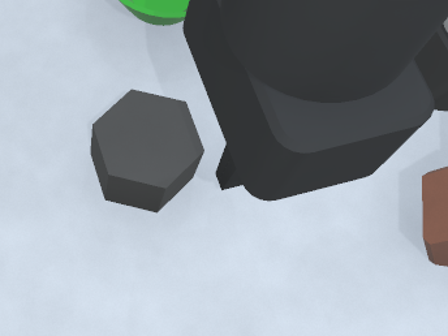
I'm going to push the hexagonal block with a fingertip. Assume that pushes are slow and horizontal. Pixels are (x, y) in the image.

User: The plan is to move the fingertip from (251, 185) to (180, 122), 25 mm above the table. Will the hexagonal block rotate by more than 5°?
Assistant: Yes
